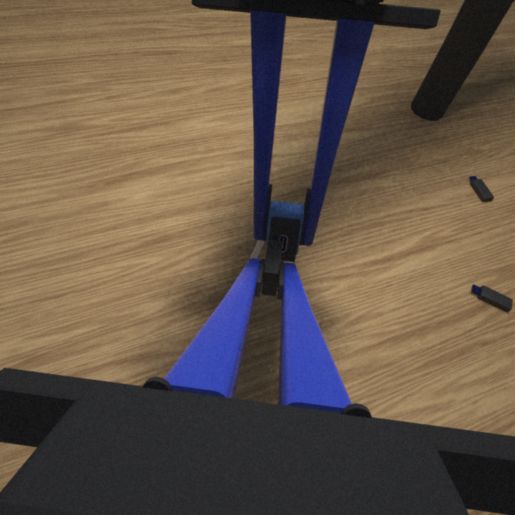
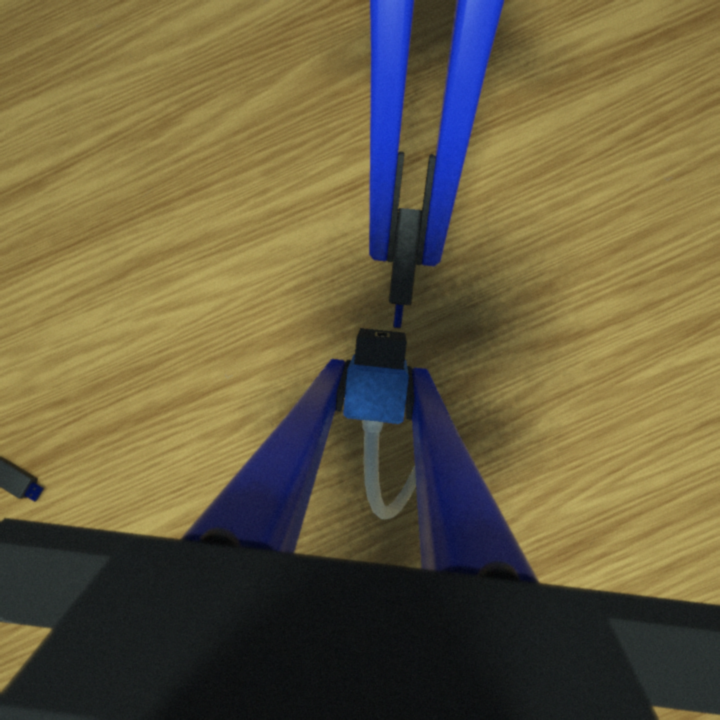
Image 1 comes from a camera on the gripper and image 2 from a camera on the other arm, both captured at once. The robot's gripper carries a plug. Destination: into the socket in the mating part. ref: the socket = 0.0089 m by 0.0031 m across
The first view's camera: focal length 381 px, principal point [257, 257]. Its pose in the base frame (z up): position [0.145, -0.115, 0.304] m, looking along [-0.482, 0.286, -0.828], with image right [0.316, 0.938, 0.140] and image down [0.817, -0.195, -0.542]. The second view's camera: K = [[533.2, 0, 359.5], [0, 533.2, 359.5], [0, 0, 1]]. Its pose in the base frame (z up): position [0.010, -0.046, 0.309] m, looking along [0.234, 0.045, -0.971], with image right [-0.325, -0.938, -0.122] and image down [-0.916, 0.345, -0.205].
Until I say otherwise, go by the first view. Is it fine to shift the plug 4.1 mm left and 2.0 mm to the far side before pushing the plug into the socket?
No. That move goes the wrong way. Shift the plug 4.1 mm right and 2.0 mm to the far side. Then slide it straight in.
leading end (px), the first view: [274, 242]
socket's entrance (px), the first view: [282, 243]
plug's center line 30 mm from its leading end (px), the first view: [270, 279]
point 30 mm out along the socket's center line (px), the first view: [279, 280]
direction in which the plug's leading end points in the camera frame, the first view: [0.10, -0.55, 0.83]
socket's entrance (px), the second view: [382, 334]
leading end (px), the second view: [397, 326]
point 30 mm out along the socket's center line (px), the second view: [393, 232]
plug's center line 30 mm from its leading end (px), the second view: [408, 222]
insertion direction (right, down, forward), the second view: [-0.10, 0.98, 0.19]
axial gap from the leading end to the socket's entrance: 3.1 mm
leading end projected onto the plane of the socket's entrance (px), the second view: [395, 336]
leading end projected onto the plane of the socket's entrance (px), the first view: [275, 239]
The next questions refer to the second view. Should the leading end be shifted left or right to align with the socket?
left
